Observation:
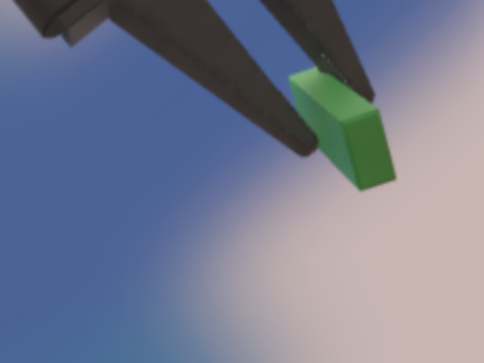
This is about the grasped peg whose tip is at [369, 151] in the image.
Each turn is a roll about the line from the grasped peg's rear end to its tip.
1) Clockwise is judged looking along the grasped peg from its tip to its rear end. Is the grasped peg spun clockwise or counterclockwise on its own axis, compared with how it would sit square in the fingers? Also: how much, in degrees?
18 degrees clockwise

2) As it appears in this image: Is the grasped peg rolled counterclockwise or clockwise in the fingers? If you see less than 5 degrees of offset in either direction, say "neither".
clockwise

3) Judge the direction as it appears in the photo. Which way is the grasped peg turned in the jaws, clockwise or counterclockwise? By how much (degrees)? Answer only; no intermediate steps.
18 degrees clockwise

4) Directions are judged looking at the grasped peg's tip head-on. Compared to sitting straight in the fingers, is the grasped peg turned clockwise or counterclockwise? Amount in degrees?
18 degrees clockwise
